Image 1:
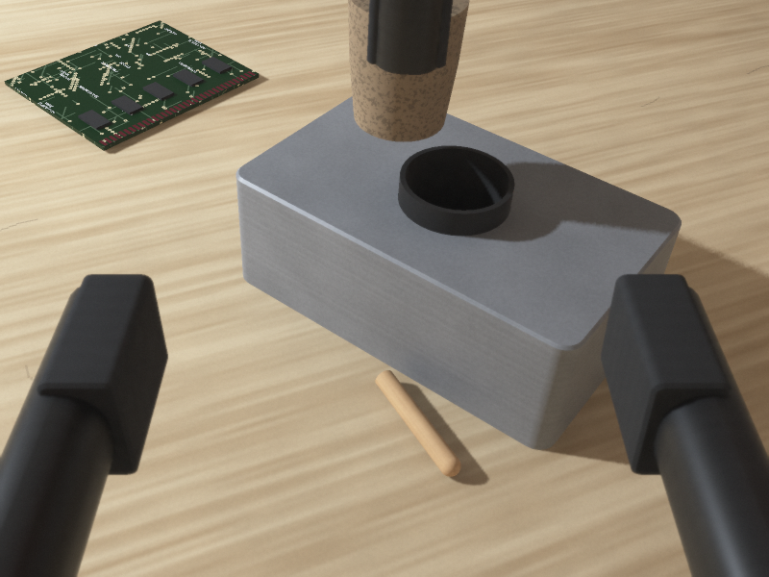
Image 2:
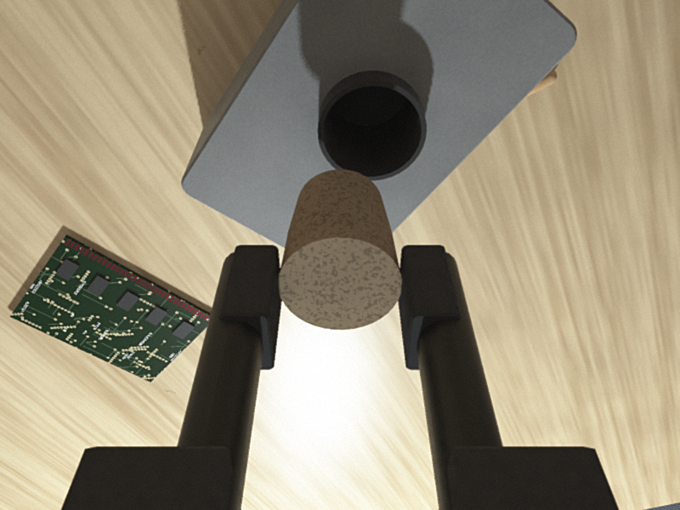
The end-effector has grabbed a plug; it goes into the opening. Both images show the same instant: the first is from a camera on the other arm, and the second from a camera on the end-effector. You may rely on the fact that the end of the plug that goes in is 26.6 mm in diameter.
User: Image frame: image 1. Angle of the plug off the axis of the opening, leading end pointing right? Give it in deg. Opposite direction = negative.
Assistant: 0
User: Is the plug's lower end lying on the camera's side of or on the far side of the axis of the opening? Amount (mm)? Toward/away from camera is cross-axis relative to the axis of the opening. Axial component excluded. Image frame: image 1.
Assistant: far side, 7.4 mm
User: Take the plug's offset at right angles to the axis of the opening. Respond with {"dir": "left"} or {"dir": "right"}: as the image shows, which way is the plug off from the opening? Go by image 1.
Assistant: {"dir": "left"}
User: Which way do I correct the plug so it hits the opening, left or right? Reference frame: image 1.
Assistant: right
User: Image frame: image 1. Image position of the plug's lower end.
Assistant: (399, 116)
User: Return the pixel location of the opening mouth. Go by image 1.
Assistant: (457, 178)
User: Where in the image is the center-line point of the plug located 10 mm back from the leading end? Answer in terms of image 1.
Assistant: (402, 81)
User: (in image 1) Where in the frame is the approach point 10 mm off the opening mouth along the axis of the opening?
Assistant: (461, 145)
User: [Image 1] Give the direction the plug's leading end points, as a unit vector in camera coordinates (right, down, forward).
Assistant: [-0.05, 0.73, 0.68]
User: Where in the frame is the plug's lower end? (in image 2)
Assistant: (340, 206)
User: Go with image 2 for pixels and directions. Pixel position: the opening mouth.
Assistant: (372, 133)
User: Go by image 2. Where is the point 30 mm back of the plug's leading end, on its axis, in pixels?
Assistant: (340, 278)
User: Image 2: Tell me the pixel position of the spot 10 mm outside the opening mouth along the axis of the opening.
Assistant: (373, 151)
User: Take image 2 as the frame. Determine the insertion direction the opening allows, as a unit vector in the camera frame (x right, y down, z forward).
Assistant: [0.00, -0.63, 0.78]
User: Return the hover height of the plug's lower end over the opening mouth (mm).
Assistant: 12.0 mm
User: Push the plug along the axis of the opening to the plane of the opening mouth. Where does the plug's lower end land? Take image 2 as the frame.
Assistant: (340, 183)
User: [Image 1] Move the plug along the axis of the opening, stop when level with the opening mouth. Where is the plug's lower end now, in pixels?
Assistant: (396, 155)
